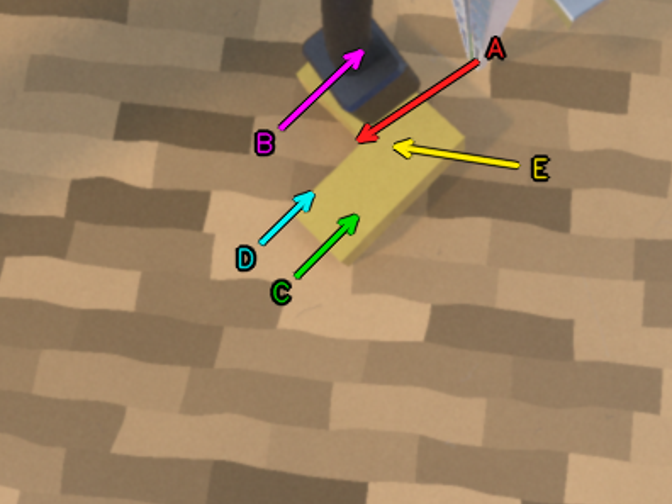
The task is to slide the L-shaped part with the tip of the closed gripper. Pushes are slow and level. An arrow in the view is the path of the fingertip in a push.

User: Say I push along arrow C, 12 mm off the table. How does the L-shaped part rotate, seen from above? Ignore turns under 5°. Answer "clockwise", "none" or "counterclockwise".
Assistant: counterclockwise
